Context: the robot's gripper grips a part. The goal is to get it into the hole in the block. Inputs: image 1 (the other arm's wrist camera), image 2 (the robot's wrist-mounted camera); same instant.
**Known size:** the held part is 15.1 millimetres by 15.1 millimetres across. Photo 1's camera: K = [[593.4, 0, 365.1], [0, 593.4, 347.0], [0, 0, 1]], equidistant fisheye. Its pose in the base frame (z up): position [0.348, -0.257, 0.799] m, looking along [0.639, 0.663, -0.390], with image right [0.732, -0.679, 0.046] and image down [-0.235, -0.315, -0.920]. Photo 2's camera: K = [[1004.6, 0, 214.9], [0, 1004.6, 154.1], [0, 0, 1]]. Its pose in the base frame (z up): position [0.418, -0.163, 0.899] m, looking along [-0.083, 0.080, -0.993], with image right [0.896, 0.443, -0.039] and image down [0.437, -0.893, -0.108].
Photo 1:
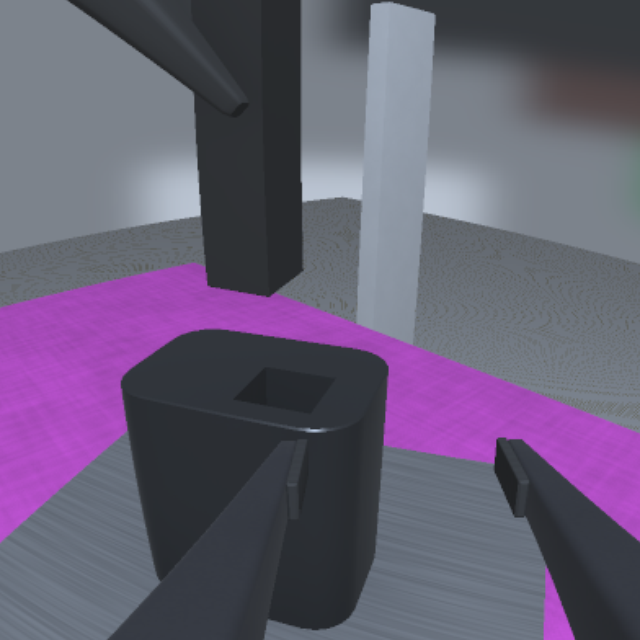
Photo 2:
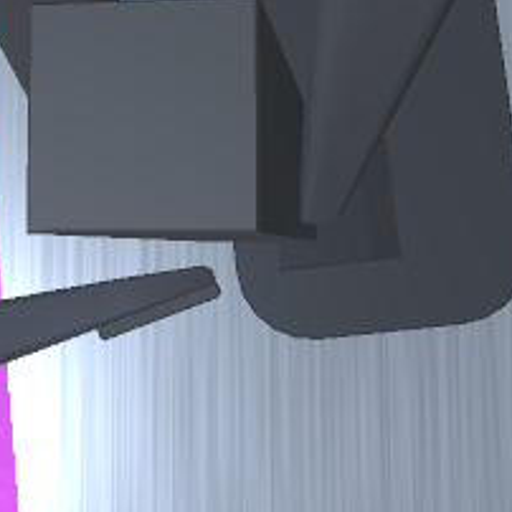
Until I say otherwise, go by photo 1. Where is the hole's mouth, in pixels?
[286, 388]
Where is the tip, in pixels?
[256, 279]
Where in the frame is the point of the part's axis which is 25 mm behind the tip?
[250, 163]
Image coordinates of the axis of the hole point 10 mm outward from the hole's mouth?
[285, 352]
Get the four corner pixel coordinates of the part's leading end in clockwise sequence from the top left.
[207, 286], [244, 262], [303, 271], [269, 297]
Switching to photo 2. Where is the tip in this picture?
[260, 185]
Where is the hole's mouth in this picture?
[333, 204]
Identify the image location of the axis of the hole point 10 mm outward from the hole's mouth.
[338, 200]
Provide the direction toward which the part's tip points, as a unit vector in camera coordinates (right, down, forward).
[0.15, 0.09, 0.98]
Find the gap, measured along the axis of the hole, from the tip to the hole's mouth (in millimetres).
31.6
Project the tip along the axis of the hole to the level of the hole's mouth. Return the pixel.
[259, 200]
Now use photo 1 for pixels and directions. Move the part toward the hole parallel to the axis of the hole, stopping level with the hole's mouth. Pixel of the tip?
[259, 409]
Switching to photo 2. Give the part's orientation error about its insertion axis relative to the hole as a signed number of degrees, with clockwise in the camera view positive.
6.1°
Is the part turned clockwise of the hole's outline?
Yes.
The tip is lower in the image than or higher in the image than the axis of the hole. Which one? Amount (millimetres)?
0.6 mm higher
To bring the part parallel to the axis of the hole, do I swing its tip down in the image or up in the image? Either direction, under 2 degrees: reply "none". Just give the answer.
none
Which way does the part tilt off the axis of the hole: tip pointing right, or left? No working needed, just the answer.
Right
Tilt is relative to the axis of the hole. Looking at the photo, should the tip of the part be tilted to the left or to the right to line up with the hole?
To the left.
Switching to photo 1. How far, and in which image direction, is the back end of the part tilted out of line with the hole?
2.3° to the left
